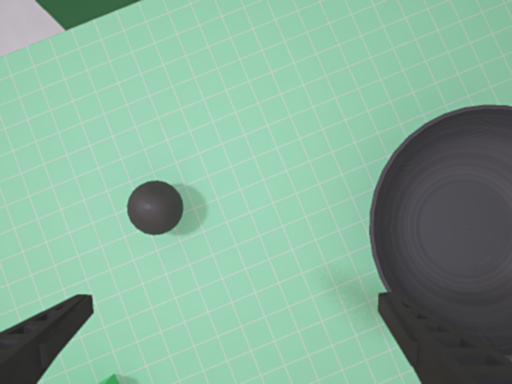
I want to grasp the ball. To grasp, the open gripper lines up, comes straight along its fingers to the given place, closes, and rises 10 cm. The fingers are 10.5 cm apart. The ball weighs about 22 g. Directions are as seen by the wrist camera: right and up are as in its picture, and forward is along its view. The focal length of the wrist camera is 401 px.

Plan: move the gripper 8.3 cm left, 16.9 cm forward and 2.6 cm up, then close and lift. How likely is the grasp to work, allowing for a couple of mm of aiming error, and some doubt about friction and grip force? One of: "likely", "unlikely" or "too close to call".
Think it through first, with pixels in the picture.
Open fingertips: [75, 210] and [207, 209]
Their height above the table: 0.7 cm
Way in: clear.
The fingers overlap it by 3.3 cm from their tips.
Width at the pads: 4.0 cm
Once gripped, the pads press on it about 10° from head-on.
Weight: about 22 g
Center of mass: [155, 207]
The pads can hold that.
Answer: likely

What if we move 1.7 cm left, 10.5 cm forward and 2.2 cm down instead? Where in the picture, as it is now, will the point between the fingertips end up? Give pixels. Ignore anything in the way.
[216, 290]

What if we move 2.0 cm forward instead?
[237, 289]
